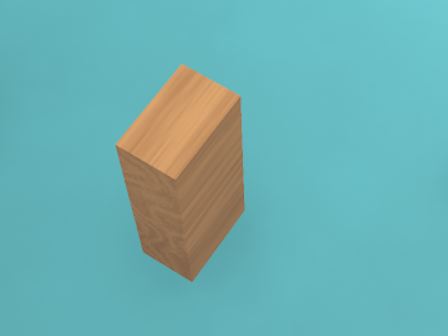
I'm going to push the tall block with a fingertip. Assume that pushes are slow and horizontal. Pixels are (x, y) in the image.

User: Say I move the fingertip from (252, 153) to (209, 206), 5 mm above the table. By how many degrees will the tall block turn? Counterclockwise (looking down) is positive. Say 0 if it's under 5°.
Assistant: 0

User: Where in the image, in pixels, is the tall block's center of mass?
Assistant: (187, 181)

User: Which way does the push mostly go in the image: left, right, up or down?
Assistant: down
